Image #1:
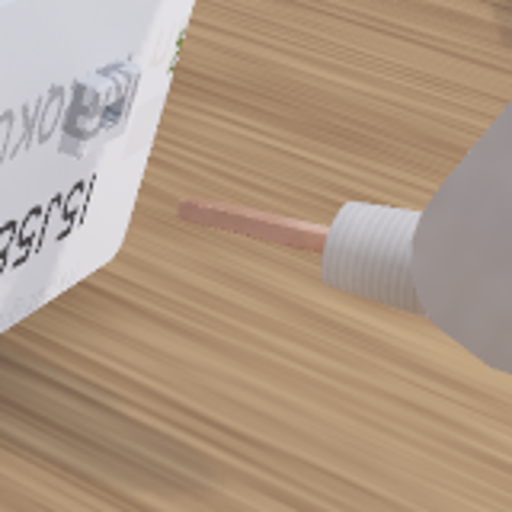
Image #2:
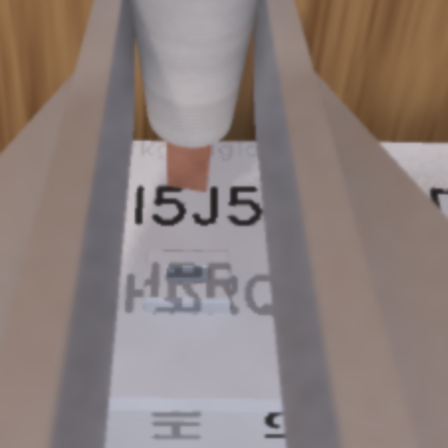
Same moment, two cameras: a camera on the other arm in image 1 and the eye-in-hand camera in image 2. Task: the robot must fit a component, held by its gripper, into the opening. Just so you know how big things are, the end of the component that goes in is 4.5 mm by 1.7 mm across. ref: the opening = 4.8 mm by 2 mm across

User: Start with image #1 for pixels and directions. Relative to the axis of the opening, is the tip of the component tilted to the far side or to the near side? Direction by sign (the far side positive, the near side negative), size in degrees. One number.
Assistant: 4

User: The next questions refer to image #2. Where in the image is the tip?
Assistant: (188, 182)

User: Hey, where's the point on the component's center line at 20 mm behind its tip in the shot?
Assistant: (191, 76)

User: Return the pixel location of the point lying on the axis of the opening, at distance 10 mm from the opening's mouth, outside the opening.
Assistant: (187, 218)

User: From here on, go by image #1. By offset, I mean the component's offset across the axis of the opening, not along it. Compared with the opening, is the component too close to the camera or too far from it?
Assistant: Too far

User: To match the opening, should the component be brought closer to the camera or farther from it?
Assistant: Closer

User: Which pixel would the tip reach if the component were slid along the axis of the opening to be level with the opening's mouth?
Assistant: (96, 172)

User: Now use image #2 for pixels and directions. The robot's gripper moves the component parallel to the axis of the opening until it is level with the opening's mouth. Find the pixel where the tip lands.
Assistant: (188, 231)

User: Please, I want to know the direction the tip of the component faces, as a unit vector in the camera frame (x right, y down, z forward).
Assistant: [-0.01, 0.64, 0.77]

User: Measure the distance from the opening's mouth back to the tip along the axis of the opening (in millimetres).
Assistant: 9

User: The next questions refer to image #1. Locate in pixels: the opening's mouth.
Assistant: (113, 113)

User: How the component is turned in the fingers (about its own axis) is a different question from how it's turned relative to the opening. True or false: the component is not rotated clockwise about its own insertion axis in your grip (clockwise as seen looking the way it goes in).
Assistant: False

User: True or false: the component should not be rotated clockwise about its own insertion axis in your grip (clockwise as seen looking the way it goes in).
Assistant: True

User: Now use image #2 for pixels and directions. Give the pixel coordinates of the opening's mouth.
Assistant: (187, 274)

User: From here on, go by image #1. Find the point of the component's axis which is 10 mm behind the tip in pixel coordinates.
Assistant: (302, 235)

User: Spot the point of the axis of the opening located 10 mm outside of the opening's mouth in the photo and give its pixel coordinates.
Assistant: (221, 152)

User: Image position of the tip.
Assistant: (187, 207)

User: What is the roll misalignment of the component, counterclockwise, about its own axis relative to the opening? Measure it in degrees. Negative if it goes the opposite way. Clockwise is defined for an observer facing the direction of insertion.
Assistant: -10

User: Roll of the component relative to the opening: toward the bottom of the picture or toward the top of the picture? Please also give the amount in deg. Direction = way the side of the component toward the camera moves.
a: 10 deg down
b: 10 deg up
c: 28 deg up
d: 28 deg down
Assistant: b

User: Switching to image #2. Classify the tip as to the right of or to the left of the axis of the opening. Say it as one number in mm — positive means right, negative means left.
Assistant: 0

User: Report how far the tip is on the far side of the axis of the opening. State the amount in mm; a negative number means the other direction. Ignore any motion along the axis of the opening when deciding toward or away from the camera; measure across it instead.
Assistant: 6

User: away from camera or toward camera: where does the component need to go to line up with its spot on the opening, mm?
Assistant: toward camera, 6 mm
